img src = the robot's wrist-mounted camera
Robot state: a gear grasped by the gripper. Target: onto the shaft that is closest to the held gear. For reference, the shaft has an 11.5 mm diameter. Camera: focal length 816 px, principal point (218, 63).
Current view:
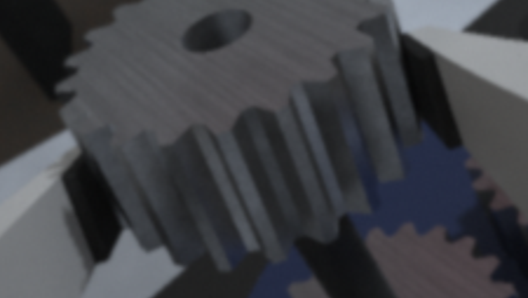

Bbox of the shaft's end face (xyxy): [289, 201, 347, 250]
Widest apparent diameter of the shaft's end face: 63 px
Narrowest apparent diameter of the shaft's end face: 43 px
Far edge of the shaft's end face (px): (307, 207)
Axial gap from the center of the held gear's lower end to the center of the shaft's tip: 22.1 mm
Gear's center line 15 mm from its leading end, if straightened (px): (222, 81)
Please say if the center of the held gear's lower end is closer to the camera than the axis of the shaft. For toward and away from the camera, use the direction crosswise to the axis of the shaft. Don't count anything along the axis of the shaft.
Yes
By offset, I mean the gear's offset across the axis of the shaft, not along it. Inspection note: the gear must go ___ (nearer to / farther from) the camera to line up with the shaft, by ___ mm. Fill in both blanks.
Farther from, 1.4 mm
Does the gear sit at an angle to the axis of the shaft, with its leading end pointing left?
Yes
